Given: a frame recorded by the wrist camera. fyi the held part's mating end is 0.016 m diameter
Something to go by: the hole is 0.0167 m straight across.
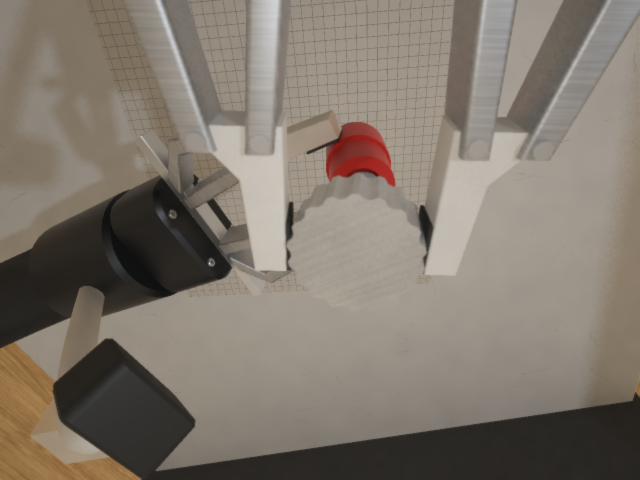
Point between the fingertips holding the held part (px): (354, 259)
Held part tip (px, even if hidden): (363, 191)
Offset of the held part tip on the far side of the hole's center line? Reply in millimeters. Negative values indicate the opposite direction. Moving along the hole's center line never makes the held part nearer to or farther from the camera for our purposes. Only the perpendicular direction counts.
-4
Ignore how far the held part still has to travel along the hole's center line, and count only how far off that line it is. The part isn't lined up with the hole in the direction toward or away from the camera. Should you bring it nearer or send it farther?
Farther
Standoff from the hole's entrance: 11 mm
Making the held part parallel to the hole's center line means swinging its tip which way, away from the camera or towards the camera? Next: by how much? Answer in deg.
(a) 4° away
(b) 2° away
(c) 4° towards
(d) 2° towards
d
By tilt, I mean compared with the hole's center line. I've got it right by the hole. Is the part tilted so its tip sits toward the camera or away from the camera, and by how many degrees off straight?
Tip away from the camera, 2°
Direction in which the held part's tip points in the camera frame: [0.15, -0.51, 0.84]
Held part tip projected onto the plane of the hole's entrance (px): (360, 179)
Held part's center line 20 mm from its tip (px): (359, 215)
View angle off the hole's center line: 24°
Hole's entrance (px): (362, 187)
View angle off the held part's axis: 24°
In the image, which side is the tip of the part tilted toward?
Right
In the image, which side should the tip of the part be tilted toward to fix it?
Left
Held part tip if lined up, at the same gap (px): (364, 199)
